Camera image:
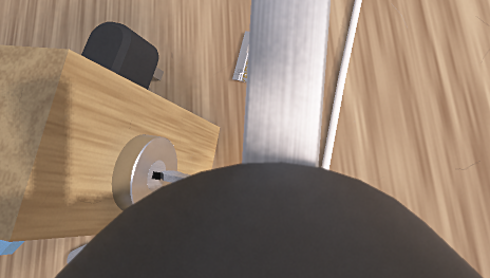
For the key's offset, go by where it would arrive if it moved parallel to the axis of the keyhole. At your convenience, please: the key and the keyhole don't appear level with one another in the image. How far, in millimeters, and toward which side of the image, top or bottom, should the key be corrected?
Toward the bottom, 0.8 mm

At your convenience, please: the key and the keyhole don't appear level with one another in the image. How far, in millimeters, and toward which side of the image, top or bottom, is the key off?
Toward the top, 0.8 mm

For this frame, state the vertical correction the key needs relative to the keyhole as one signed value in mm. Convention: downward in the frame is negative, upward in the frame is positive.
-0.8 mm

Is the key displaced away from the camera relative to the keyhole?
Yes
